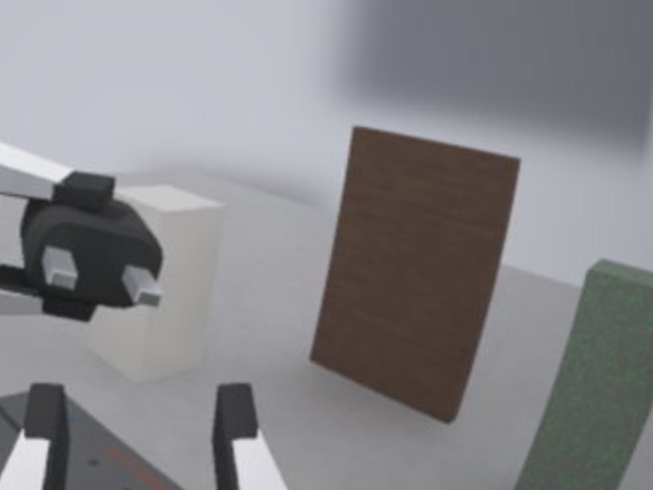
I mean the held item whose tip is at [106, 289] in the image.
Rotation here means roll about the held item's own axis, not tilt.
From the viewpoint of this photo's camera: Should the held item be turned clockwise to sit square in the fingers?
no
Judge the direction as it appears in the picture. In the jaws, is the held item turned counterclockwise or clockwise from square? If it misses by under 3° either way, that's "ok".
clockwise
